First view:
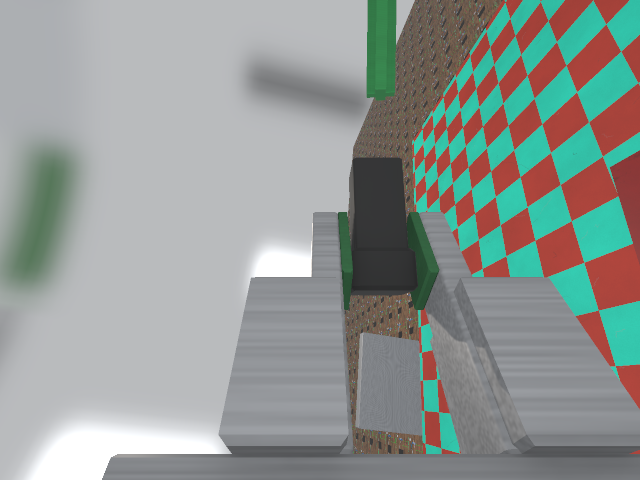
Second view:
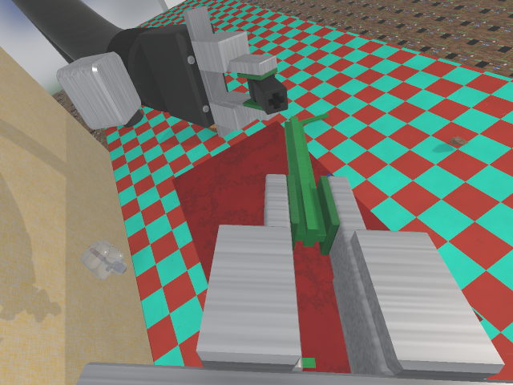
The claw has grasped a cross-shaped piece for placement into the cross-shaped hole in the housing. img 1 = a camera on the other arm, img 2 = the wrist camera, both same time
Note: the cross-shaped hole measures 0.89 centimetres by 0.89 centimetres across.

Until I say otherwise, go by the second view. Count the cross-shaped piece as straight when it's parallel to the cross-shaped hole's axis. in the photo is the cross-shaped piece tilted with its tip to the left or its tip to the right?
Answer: right
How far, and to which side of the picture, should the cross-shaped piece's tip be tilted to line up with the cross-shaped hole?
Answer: 16.9° to the left
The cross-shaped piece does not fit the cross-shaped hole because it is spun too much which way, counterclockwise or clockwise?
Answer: clockwise
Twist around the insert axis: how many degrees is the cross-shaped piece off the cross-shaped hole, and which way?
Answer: 10.1°, clockwise
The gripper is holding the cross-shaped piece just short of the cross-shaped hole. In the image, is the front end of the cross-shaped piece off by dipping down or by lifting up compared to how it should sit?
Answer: up
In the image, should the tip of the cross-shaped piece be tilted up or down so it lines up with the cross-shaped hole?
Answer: down
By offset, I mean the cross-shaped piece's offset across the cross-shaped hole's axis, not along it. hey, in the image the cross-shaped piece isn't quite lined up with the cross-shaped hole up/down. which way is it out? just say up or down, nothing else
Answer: down
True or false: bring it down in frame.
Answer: False
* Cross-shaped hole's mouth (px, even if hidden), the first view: [373, 168]
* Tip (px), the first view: [380, 95]
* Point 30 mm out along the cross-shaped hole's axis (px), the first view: [369, 78]
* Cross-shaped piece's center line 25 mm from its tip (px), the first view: [381, 8]
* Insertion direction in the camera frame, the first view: [0.00, 0.97, -0.25]
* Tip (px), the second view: [293, 124]
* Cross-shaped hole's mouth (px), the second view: [276, 101]
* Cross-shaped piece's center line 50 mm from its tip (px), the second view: [304, 195]
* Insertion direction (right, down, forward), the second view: [-0.26, -0.61, 0.75]
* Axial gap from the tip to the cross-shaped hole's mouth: 2.40 cm
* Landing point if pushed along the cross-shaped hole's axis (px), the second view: [277, 106]
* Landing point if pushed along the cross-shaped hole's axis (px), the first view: [384, 168]
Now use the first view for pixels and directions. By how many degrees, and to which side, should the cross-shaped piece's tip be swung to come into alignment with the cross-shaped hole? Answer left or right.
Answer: 3.9 degrees, right
